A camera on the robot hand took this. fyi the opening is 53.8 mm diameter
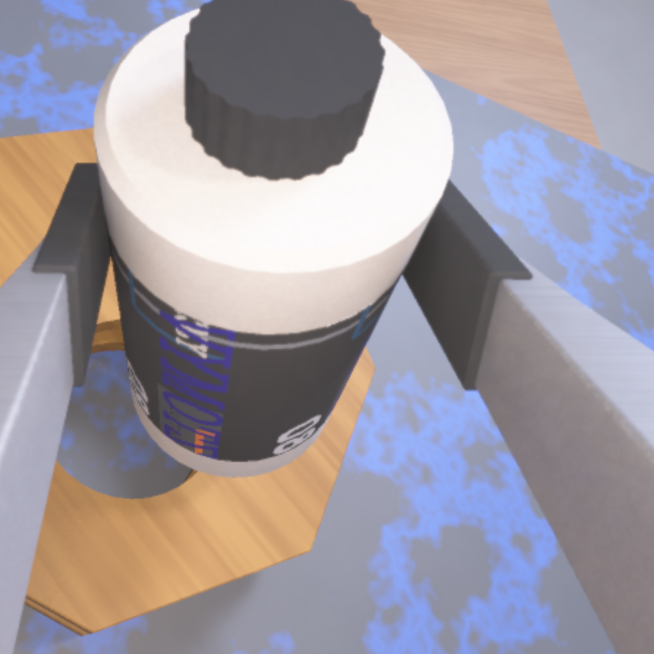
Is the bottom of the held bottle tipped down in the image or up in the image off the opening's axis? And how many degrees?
3° down
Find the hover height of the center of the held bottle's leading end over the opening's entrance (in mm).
33.0
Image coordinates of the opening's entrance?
[133, 403]
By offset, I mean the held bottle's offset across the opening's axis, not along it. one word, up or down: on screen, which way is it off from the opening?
down
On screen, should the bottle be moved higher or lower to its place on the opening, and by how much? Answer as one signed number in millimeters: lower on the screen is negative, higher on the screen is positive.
+1.8 mm
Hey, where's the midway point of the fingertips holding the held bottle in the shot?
[256, 214]
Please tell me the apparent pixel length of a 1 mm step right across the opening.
3.4
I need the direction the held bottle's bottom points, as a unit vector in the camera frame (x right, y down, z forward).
[-0.03, 0.53, 0.85]
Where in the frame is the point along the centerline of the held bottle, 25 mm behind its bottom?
[239, 335]
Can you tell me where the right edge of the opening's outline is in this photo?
[221, 410]
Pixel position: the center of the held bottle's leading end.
[232, 378]
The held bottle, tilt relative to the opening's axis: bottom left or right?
right
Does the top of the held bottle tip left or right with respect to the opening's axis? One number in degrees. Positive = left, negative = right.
13
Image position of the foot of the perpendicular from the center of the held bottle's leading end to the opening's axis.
[155, 364]
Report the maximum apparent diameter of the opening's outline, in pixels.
184
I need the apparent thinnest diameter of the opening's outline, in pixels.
177
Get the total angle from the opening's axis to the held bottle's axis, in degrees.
14
